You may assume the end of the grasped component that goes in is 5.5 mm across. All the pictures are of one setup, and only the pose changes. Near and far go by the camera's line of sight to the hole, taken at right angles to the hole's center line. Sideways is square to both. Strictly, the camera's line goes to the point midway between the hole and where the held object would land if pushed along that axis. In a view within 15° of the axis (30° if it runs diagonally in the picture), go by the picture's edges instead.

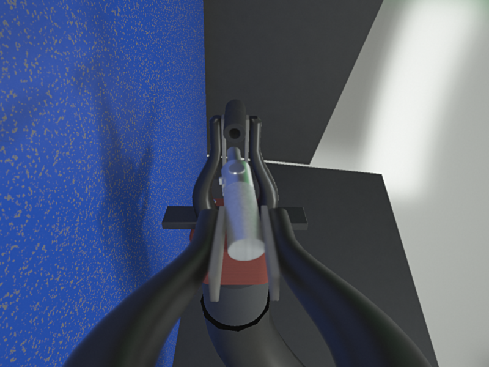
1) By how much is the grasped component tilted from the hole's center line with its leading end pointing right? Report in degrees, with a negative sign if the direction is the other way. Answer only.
-6.0
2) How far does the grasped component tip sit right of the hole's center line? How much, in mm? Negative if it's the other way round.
-0.2
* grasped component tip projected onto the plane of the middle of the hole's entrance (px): [234, 127]

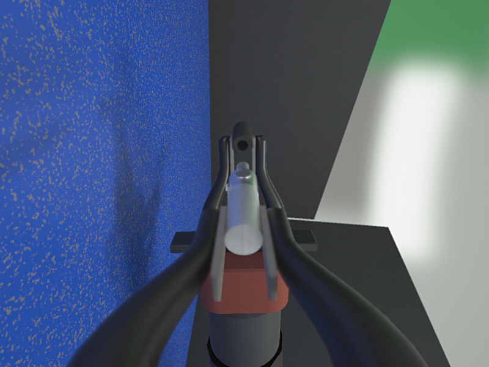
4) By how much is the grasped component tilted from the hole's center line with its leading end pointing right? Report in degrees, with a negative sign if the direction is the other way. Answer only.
0.0
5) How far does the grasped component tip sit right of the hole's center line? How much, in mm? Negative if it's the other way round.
0.0
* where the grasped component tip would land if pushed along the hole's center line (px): [242, 145]

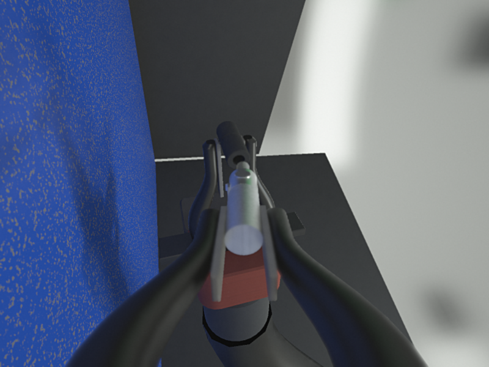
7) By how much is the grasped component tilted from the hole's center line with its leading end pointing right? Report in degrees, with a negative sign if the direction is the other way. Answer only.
9.0
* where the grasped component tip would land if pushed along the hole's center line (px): [238, 156]

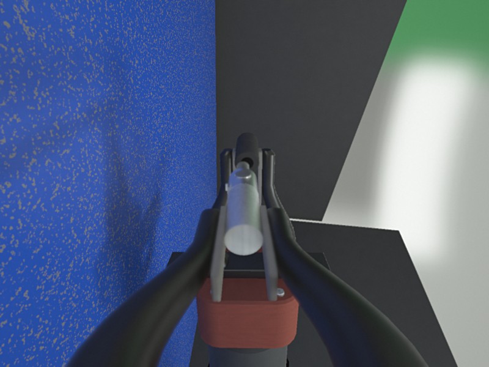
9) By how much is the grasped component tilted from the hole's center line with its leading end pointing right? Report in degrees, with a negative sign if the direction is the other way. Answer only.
-1.5
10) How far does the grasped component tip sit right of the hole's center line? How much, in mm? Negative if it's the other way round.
-1.7
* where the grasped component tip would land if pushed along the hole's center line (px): [242, 164]

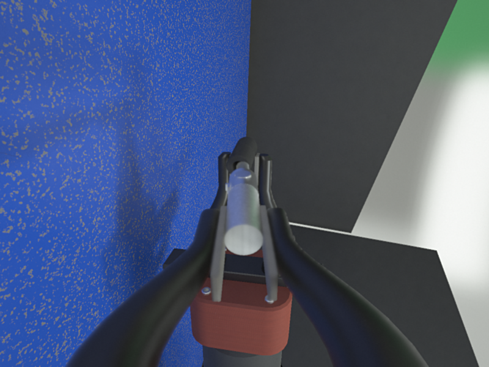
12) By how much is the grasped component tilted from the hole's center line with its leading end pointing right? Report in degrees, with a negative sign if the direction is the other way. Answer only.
-9.1
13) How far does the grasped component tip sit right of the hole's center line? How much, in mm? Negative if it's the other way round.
1.9
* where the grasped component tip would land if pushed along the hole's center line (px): [244, 164]

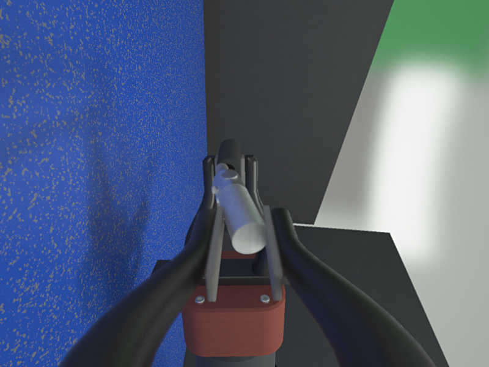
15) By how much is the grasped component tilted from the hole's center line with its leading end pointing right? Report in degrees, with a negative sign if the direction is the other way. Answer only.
-13.4
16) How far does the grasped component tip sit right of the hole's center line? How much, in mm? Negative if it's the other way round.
-3.0
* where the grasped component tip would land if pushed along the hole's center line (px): [221, 166]

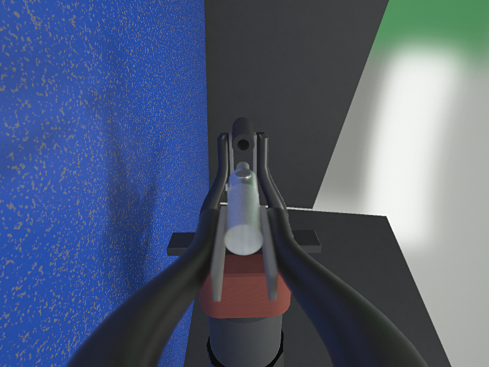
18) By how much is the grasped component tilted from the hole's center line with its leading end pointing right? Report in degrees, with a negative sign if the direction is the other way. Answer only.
0.5
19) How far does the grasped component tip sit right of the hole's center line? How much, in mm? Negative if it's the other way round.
-0.5
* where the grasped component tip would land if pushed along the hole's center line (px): [242, 151]

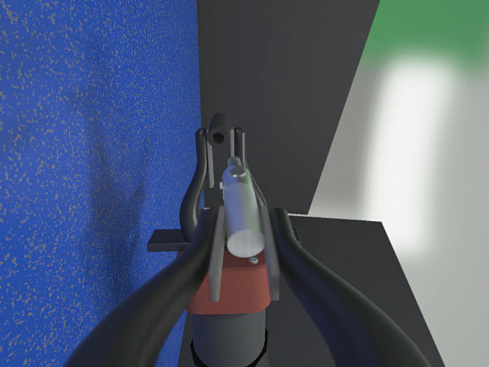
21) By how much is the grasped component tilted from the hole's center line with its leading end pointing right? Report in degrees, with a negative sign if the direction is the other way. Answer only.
-4.9
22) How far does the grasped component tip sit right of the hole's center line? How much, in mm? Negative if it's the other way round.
7.9
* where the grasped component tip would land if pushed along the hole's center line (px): [234, 144]
